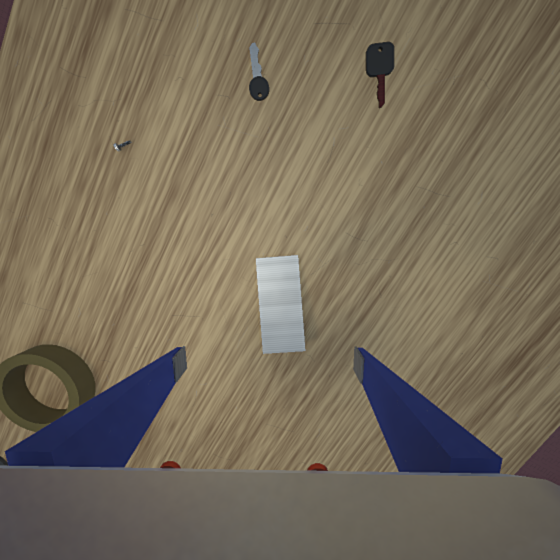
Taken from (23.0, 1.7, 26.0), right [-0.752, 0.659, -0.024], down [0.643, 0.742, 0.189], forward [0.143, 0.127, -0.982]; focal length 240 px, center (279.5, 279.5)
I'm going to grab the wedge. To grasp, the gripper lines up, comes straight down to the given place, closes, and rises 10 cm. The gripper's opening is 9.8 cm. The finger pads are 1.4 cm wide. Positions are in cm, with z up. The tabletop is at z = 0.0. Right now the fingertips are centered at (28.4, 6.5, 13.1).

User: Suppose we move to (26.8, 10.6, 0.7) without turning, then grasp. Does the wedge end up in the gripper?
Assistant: No

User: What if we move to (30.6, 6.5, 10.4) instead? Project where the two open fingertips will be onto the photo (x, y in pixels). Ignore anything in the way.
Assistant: (180, 356) and (318, 357)

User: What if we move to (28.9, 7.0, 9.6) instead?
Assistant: (206, 343) and (339, 343)
